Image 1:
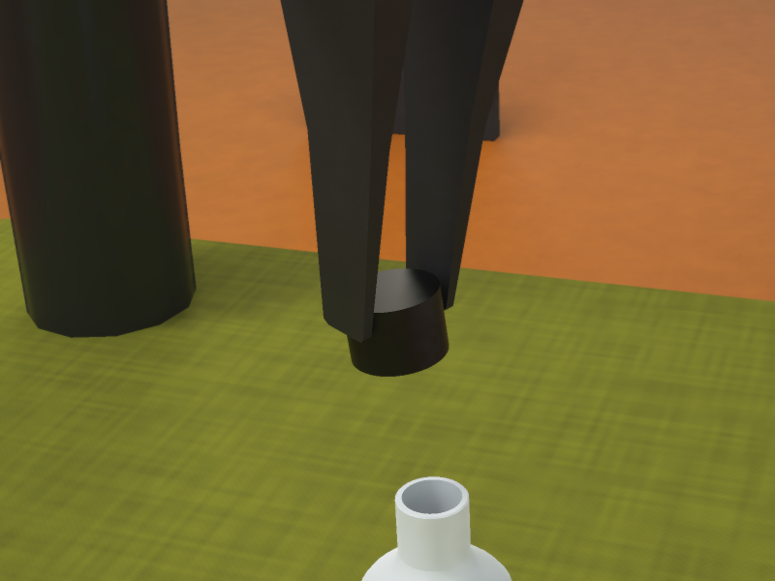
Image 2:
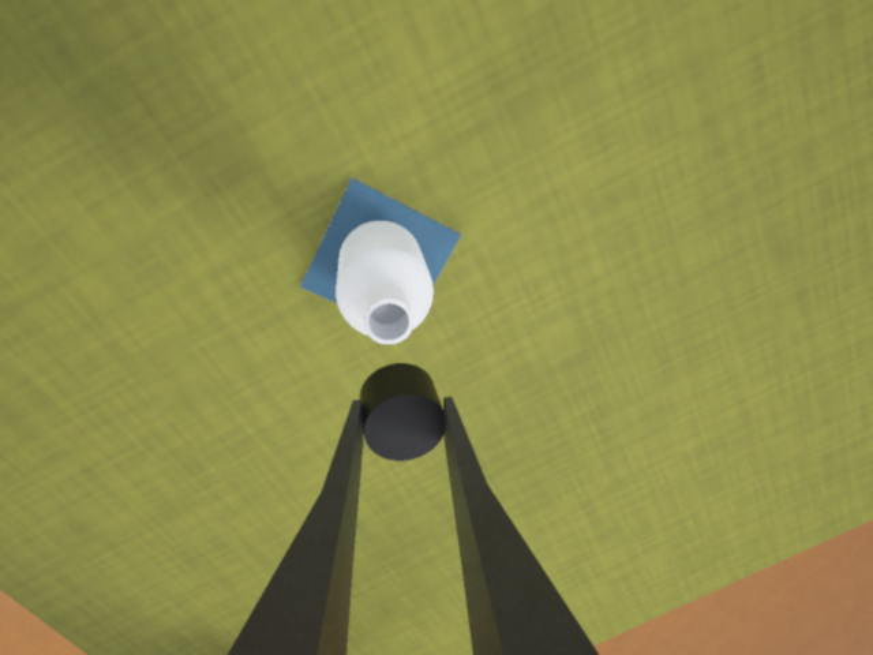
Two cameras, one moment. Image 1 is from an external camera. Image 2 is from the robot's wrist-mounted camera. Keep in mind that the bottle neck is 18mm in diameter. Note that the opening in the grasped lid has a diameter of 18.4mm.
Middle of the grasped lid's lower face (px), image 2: [397, 394]
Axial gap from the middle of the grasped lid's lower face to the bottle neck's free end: 36.4 mm
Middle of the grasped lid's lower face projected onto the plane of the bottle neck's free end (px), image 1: [407, 484]
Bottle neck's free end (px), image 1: [431, 496]
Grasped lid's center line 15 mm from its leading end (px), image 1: [390, 295]
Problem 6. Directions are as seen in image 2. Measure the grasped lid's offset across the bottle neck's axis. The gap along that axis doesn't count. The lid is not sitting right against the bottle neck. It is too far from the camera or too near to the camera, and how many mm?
Too far from the camera, by 8.3 mm.
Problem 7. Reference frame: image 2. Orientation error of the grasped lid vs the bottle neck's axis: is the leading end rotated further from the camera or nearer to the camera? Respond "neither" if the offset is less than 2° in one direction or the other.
Nearer
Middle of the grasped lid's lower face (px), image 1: [400, 353]
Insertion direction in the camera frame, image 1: [0.05, 0.90, 0.42]
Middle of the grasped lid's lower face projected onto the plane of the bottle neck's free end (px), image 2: [390, 342]
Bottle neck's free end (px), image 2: [389, 322]
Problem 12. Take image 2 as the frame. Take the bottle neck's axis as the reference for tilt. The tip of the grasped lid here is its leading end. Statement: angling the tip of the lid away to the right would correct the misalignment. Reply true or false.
true
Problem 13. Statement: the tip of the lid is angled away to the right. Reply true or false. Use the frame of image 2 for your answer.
false
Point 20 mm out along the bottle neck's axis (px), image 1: [428, 425]
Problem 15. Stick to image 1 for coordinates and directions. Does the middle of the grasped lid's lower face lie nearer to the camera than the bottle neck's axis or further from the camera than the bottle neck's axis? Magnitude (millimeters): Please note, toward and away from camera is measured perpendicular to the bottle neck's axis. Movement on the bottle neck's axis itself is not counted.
Further, 5.9 mm
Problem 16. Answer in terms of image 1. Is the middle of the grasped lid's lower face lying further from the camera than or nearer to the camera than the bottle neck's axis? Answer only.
Further
